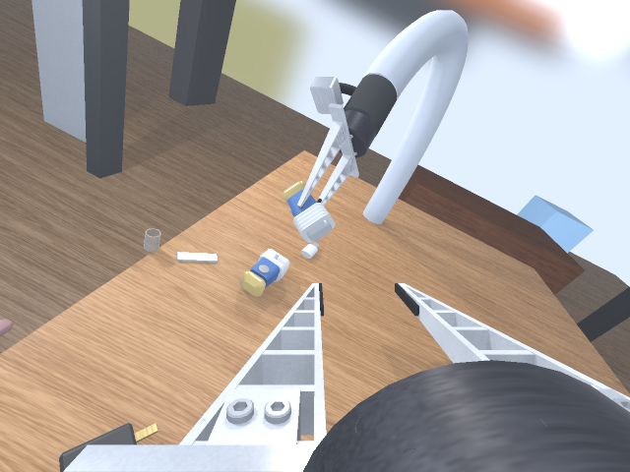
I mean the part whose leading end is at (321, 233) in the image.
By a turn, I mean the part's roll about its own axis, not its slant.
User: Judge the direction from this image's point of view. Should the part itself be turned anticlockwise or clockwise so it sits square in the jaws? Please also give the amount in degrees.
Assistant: Clockwise, 3°
